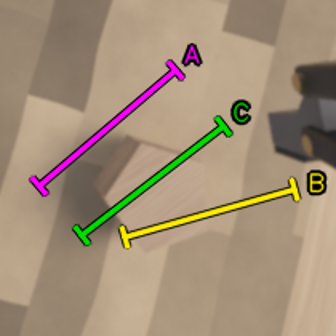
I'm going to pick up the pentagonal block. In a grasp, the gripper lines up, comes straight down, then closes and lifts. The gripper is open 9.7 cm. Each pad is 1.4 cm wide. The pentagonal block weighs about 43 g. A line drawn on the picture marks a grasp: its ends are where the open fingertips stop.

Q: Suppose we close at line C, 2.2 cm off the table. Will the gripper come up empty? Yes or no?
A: No
